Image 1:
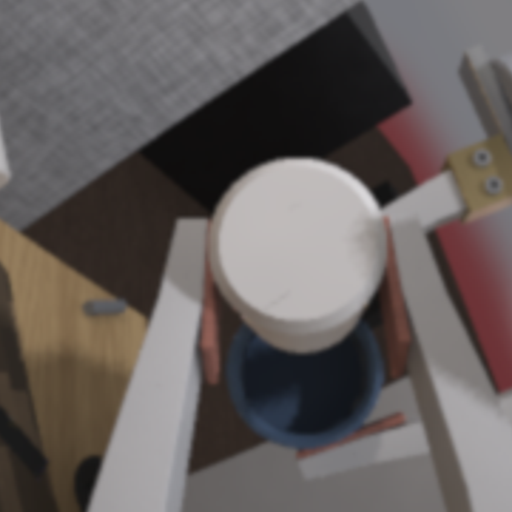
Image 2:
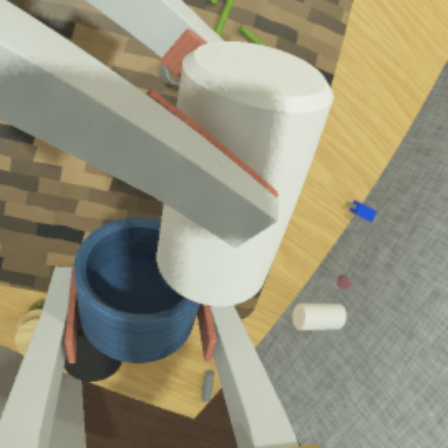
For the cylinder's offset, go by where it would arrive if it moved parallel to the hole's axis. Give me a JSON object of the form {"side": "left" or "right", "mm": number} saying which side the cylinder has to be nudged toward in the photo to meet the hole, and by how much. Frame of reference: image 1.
{"side": "right", "mm": 0.9}
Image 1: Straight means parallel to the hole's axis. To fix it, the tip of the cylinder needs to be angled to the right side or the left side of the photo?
It needs to be angled to the left side.
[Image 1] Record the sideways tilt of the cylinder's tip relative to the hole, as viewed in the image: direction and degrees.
Right, 3°
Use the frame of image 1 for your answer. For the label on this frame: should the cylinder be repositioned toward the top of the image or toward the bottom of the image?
Bottom
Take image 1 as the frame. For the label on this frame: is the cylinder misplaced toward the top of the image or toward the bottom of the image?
Top
